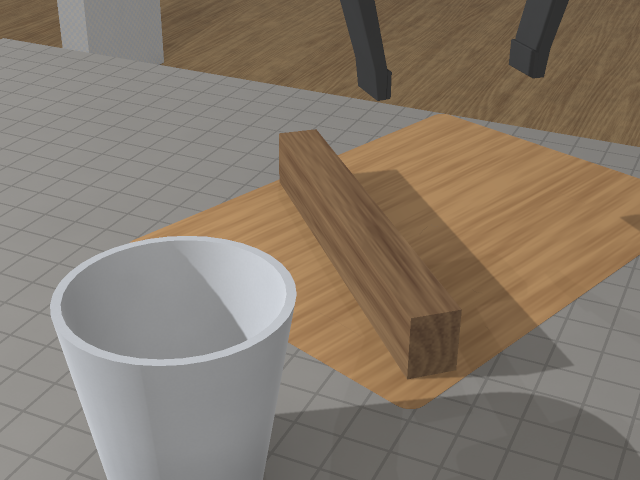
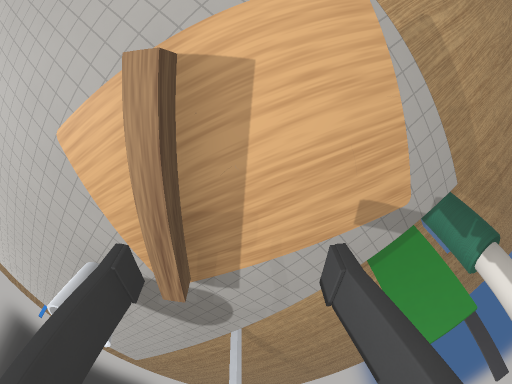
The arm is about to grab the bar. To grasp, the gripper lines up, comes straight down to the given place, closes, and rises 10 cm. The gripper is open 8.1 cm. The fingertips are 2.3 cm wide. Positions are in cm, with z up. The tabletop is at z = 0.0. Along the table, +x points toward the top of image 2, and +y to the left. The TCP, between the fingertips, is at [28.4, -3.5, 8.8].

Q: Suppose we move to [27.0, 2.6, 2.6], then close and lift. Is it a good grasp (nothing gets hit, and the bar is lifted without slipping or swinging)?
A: Yes.

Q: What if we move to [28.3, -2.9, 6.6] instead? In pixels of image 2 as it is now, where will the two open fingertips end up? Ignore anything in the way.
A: [144, 235] and [301, 235]

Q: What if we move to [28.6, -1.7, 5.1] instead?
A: [134, 212] and [274, 212]
